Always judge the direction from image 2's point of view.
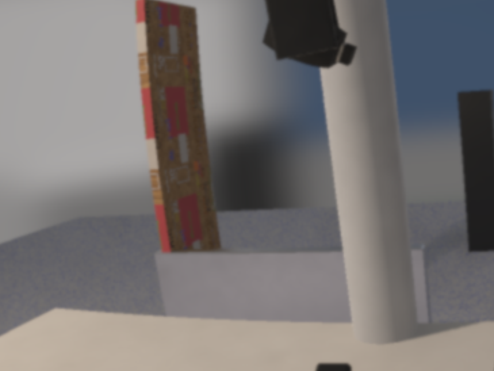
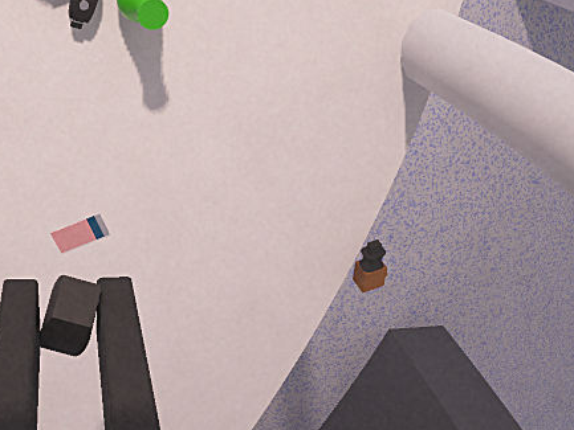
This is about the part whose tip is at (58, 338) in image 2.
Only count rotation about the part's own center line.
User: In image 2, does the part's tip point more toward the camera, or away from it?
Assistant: Away
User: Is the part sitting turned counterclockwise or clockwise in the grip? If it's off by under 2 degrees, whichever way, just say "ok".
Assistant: Clockwise
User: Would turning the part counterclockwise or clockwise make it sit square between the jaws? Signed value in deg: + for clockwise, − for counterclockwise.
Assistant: -15
